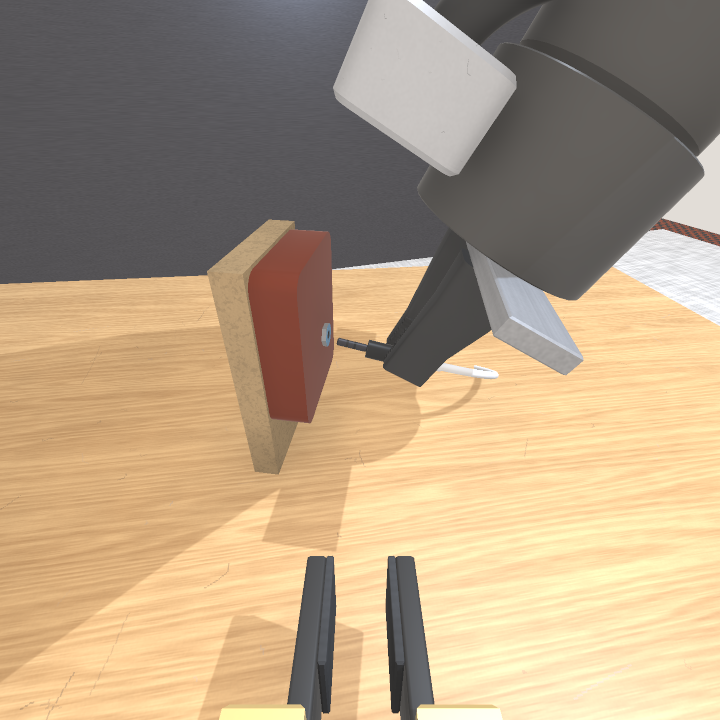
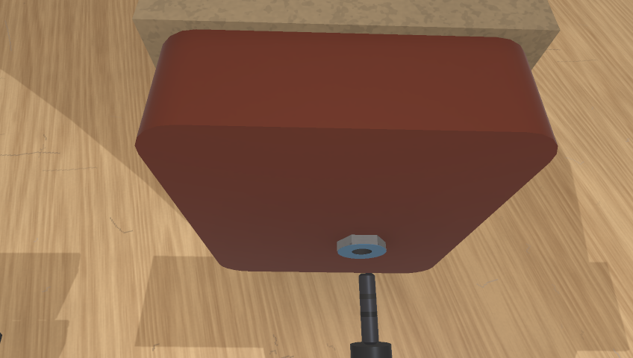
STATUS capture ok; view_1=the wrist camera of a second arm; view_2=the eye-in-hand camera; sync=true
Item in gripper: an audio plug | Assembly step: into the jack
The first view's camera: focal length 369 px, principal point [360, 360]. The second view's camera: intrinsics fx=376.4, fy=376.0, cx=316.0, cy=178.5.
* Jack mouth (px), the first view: [328, 334]
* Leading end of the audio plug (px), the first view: [337, 341]
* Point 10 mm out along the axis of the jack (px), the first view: [350, 336]
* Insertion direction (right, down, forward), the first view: [-0.99, -0.09, 0.10]
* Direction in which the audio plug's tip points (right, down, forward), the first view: [-0.97, -0.24, -0.05]
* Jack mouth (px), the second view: [361, 251]
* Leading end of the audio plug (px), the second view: [366, 273]
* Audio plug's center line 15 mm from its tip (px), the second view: [370, 349]
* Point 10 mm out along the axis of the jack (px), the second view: [364, 300]
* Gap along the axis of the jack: 4 mm
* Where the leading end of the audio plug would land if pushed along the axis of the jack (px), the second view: [365, 256]
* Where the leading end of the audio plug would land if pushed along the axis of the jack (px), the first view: [329, 340]

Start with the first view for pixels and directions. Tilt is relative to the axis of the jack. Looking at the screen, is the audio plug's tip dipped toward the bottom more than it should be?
No

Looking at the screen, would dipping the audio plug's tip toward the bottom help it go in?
Yes

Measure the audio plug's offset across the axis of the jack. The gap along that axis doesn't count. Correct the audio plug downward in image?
No

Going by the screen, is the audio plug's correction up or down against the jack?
The correction is up on the screen.

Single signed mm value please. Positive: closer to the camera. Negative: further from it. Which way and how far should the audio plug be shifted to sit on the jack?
3

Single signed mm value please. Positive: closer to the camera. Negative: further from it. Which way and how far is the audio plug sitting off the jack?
-3

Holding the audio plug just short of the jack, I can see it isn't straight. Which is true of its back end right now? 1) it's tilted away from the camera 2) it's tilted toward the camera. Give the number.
1

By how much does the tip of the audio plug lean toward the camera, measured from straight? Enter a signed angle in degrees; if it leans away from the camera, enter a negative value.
8°

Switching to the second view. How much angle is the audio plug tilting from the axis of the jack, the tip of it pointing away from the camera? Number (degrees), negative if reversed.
-12

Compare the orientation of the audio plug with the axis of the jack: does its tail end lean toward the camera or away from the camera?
Away
